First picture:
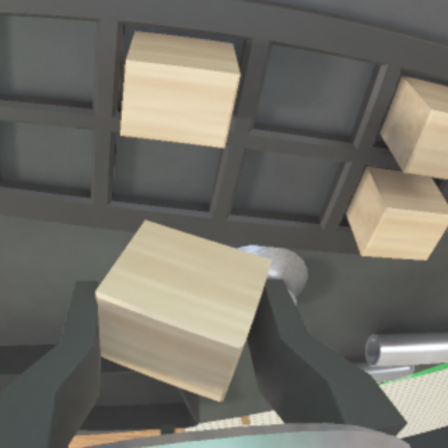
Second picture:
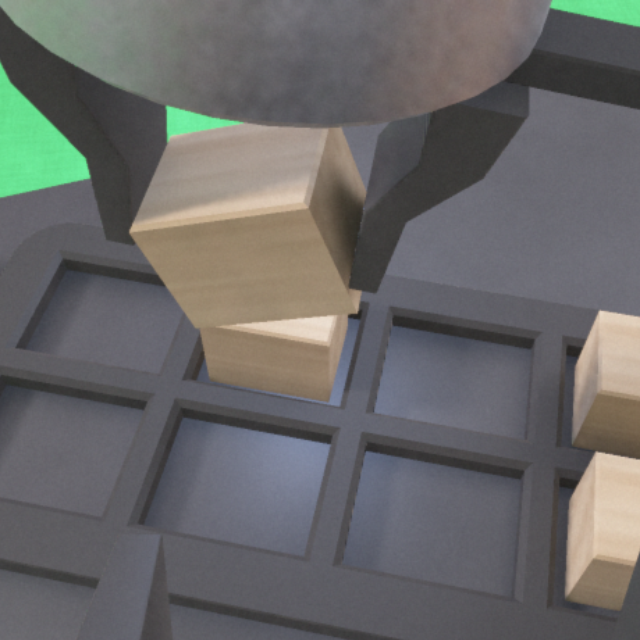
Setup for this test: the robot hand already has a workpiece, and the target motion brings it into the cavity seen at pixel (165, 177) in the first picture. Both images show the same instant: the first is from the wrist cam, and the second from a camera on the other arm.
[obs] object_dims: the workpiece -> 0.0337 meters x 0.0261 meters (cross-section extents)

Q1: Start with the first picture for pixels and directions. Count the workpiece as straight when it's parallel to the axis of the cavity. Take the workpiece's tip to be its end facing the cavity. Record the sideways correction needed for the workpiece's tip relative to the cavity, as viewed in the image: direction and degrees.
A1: Left, 19°
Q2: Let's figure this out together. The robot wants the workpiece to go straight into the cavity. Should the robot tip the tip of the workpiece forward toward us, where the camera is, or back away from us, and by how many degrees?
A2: Forward toward us, 3 degrees.
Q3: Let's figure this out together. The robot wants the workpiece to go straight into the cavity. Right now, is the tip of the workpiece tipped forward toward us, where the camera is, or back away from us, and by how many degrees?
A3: Back away from us, 3 degrees.
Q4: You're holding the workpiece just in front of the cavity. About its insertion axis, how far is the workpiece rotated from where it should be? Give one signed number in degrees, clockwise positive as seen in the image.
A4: -3°
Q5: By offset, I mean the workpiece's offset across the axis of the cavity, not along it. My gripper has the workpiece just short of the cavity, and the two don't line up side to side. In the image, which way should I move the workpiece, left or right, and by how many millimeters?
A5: Left, 12.7 mm
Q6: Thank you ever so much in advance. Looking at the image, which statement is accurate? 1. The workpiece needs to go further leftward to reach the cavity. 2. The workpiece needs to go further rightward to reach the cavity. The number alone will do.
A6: 1
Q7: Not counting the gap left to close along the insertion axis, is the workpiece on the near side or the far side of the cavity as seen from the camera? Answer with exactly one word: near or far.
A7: near
